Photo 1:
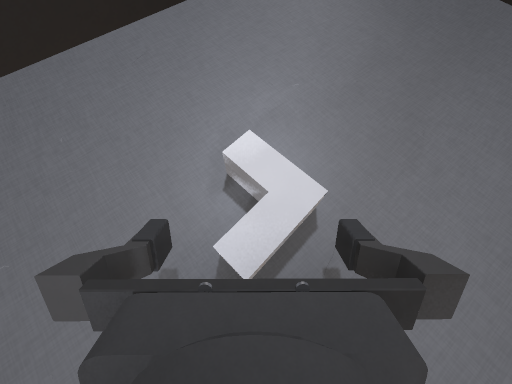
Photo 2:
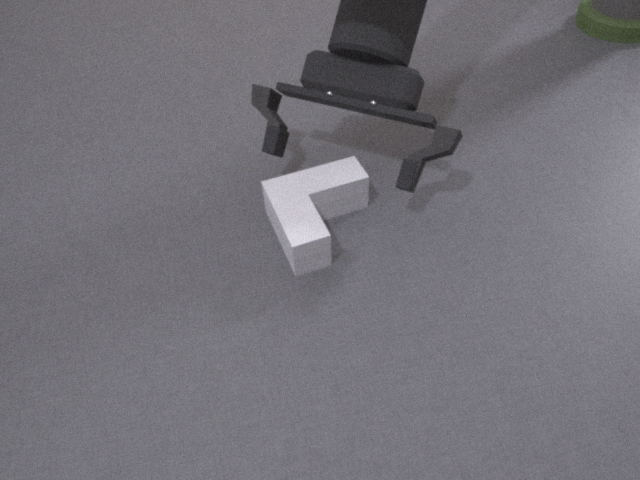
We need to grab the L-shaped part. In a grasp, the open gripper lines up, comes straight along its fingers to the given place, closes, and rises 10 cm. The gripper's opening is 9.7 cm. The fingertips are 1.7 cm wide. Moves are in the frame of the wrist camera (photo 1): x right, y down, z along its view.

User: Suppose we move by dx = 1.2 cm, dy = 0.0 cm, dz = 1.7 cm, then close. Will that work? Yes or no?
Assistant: Yes

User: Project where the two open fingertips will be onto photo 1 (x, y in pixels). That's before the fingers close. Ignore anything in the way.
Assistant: (199, 228) and (346, 228)

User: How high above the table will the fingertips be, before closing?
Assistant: 1.8 cm
